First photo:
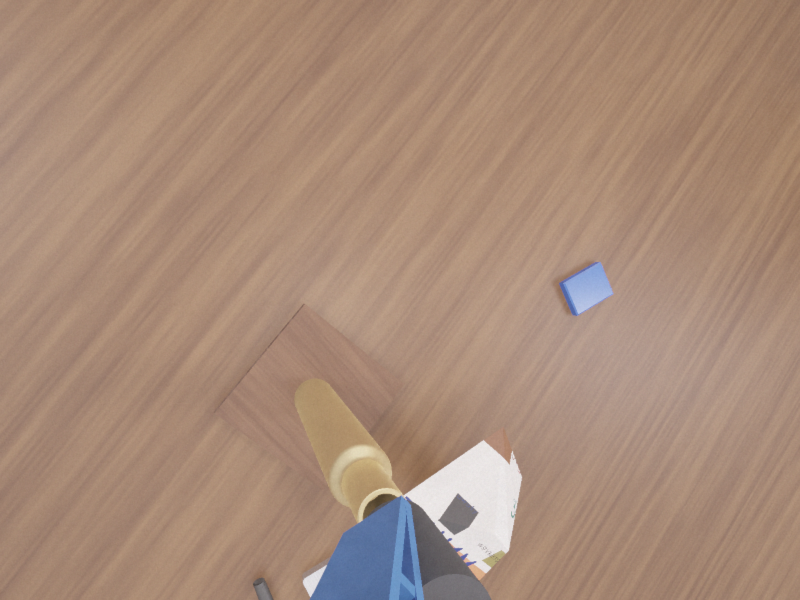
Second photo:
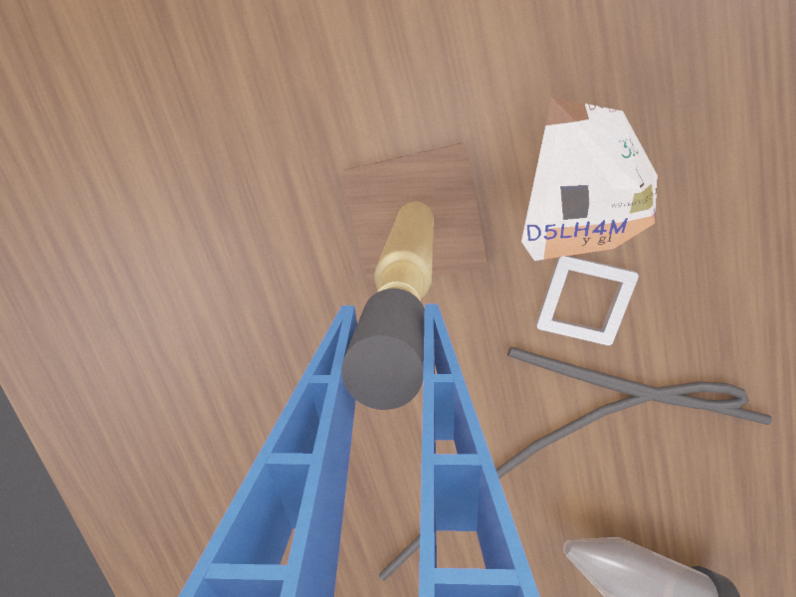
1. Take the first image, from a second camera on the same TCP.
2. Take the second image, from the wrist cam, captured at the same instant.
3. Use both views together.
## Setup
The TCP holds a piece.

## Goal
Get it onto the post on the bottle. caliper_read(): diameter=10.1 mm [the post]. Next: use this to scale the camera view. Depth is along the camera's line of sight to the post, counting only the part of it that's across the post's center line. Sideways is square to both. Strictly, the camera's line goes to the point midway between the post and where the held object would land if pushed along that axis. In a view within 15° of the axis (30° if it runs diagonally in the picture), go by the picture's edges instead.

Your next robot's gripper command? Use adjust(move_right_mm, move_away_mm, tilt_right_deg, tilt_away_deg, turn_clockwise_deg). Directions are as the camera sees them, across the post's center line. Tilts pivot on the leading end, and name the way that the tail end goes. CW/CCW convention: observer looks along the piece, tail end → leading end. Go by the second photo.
adjust(0.0, -0.2, 0, 0, 0)
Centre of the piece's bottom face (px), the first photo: (395, 536)
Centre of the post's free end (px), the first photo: (384, 515)
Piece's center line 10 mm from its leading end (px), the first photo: (412, 565)
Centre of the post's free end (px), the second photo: (397, 304)
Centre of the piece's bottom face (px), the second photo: (394, 318)
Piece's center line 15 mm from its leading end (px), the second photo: (387, 348)
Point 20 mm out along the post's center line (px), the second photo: (389, 340)
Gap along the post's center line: 8.2 mm
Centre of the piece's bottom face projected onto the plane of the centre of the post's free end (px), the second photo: (397, 304)
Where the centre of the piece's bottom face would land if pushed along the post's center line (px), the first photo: (383, 515)
